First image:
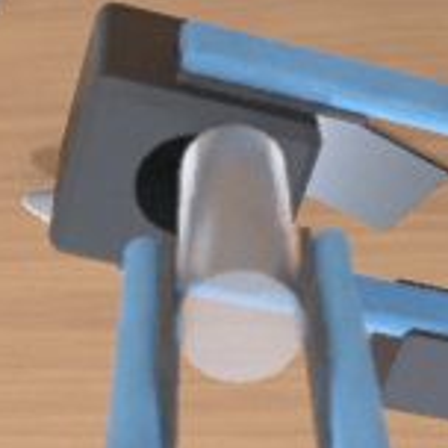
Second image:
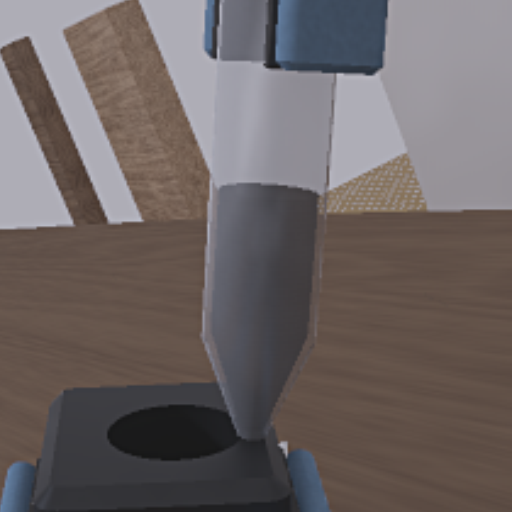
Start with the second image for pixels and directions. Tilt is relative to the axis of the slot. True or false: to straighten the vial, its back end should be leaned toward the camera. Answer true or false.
true

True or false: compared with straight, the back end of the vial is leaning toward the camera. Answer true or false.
false

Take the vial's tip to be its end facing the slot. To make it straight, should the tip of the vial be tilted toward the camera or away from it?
The tip should be tilted 3° away from the camera.

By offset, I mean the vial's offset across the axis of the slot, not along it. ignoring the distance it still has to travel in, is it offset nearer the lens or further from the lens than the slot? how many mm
nearer the lens, 2 mm

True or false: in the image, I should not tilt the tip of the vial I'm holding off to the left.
True

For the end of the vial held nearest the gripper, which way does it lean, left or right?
right

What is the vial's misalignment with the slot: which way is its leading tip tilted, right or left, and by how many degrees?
Left, 5 degrees

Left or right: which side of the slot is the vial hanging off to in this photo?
right
